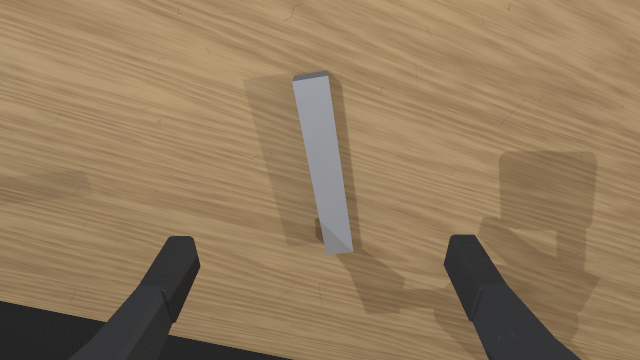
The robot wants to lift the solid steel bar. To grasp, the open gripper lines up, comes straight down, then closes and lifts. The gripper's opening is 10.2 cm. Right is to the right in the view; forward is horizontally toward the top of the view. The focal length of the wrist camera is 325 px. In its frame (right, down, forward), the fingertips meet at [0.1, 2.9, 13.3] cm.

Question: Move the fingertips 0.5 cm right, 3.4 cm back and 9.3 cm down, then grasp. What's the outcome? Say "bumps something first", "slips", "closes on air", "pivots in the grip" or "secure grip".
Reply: secure grip
